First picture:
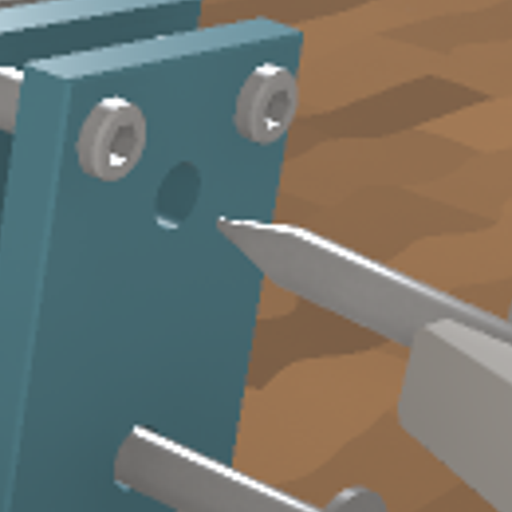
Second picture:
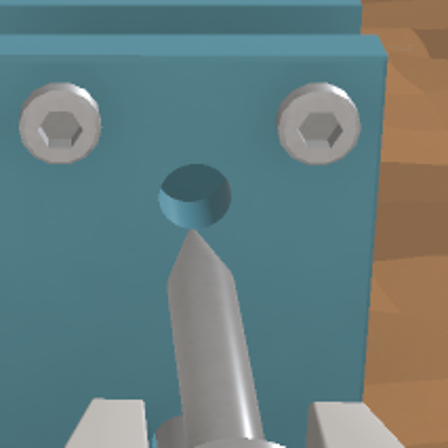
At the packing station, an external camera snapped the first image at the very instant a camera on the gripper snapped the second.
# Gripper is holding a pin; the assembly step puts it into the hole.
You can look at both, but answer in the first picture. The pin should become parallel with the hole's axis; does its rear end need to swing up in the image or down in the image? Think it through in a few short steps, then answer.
Leading end at (218, 223)
20 mm back along its center line: (413, 313)
If it were straight, that would be at (416, 302)
The difference has a component of 11.9 px down in the image
At about 12.66 px/mm, that's 11.9 / 12.66 = 0.9 mm
Its rear end leans asin(0.9 / 20) = 3° that way, so its leading end points up in the image
Final answer: Up
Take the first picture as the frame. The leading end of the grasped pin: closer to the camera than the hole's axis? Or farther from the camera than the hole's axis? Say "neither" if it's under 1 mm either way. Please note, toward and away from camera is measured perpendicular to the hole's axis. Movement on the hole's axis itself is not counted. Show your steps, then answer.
The first picture: leading end at (218, 223), hole at (177, 195)
The second picture: leading end at (192, 233), hole at (195, 196)
Let g be the gap along the axis, d the offset away from the first picture's camera, and s the offset downward in the first picture
s ≈ 0.9 mm
In the first picture it looks 4.0 mm out along the axis: 0.83 g + 0.56 d = 4.0
In the second picture it looks -0.8 mm across the axis (right is positive): 0.83 d - 0.56 s = -0.8
Solving: g = 5.1 mm, d = -0.4 mm
Final answer: neither
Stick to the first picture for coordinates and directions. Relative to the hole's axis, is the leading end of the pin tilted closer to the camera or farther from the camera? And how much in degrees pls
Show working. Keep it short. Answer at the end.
Leading end at (218, 223)
20 mm back along its center line: (413, 313)
If it were straight, that would be at (416, 302)
The difference has a component of 1.6 px farther from the camera
At about 6.18 px/mm, that's 1.6 / 6.18 = 0.3 mm
Its rear end leans asin(0.3 / 20) = 1° that way, so its leading end points closer to the camera
Final answer: Closer, 1°
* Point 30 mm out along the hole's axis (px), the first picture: (474, 313)
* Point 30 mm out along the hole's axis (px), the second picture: (236, 405)
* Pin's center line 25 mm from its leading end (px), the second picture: (223, 430)
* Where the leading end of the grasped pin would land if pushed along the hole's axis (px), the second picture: (186, 203)
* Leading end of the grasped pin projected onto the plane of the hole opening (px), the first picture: (171, 204)
